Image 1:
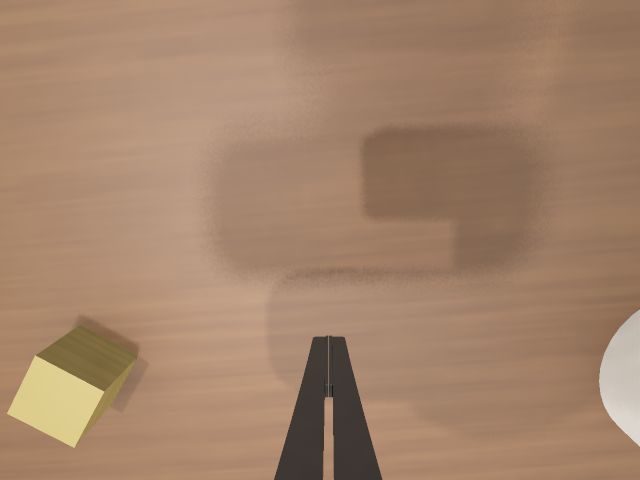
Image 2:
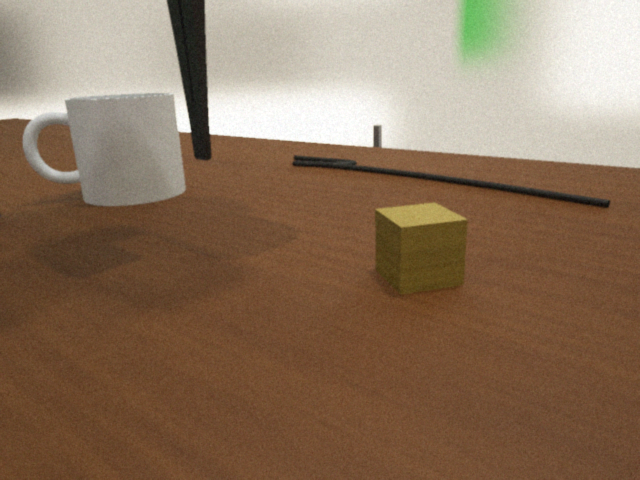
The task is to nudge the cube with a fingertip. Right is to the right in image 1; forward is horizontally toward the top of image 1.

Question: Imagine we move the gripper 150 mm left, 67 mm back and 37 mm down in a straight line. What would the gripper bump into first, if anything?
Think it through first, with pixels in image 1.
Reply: Path of the gripper's tip: (328, 340) to (22, 429)
Height above the table: 54 mm to 17 mm
After 107 mm, a finger hits the cube at (97, 403).
Answer: The cube
